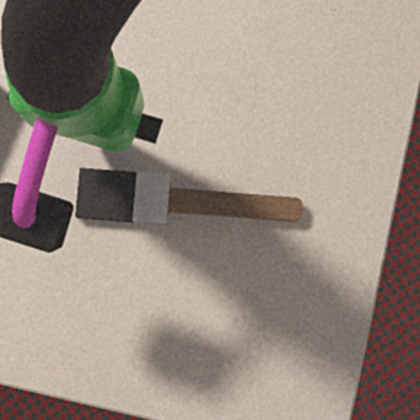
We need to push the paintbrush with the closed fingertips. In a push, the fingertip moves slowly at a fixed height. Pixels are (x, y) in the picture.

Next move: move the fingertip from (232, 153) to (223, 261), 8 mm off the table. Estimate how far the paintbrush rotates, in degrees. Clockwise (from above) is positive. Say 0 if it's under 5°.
37
